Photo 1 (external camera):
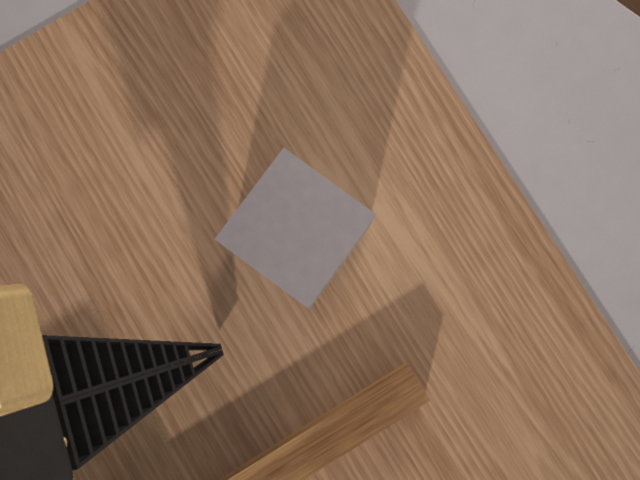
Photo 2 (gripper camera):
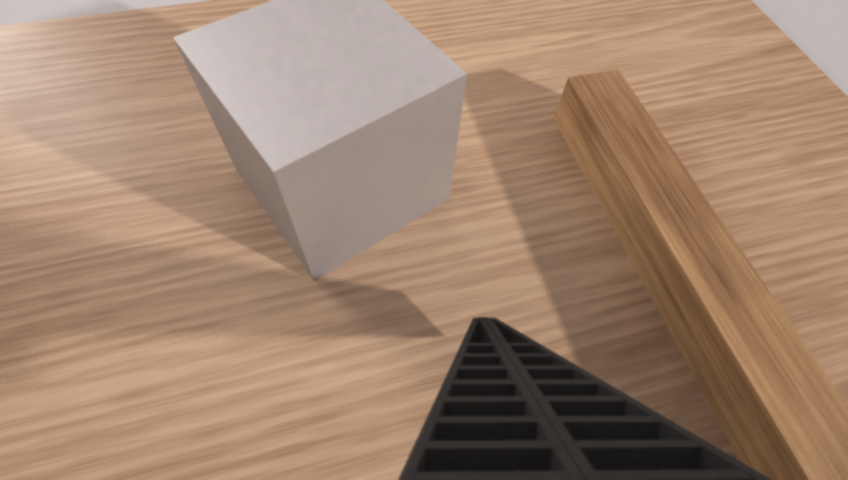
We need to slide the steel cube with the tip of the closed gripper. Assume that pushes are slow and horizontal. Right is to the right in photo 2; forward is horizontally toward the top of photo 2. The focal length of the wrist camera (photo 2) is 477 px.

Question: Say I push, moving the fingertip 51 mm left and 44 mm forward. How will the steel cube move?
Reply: It slides, and turns clockwise by about 15° (seen from above).
